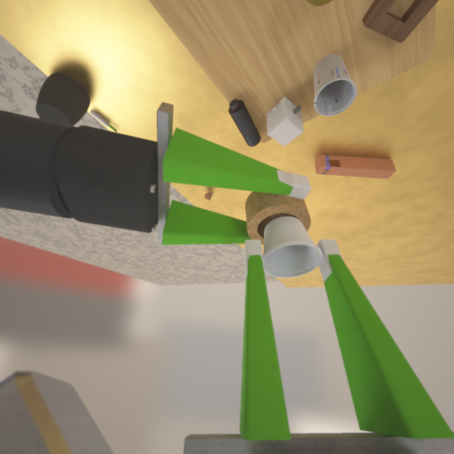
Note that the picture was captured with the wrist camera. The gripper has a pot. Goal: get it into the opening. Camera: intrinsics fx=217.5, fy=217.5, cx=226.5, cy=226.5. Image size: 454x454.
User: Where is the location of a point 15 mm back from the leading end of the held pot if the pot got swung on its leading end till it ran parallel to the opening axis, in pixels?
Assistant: [287, 248]
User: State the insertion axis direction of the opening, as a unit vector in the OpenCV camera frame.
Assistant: [-0.01, -0.76, 0.65]
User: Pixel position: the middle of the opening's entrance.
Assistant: [278, 228]
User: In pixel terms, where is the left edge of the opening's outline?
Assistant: [257, 232]
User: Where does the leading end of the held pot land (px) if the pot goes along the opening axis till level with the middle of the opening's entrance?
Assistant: [283, 228]
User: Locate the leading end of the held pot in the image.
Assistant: [283, 229]
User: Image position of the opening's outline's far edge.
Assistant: [281, 240]
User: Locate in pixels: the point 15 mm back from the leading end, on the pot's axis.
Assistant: [287, 247]
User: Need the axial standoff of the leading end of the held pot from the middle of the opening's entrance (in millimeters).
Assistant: 0.9
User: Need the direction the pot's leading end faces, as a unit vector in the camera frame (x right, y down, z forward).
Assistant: [0.00, -0.73, 0.68]
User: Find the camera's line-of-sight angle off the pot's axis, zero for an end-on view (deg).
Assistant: 50
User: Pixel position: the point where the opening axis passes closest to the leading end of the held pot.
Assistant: [278, 229]
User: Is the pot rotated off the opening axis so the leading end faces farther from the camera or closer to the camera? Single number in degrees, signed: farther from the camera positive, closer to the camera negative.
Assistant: 2
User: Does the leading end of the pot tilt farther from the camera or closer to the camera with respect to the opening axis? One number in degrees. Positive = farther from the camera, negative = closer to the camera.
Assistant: 2
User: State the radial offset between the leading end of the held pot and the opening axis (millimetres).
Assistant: 3.3
